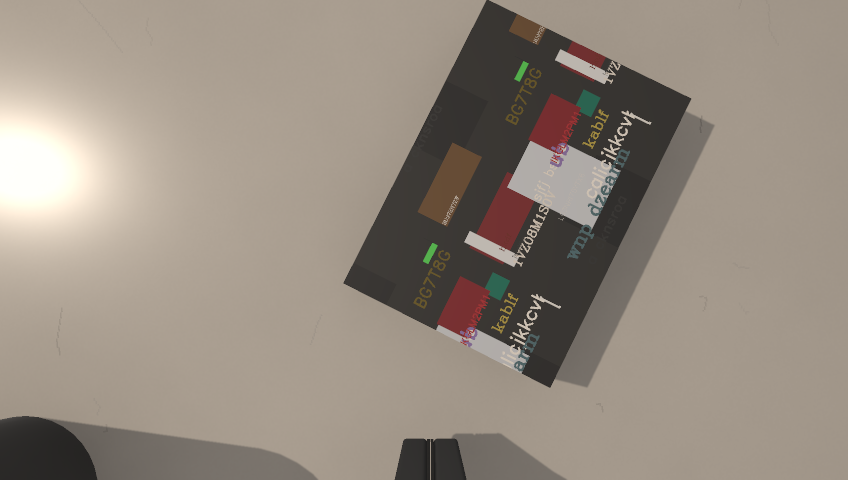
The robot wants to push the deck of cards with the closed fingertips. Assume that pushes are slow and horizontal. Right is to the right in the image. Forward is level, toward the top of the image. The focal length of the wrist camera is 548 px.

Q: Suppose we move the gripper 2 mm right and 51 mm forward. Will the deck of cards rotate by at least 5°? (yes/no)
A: yes

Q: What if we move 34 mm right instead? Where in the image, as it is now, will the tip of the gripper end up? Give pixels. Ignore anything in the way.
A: (559, 471)
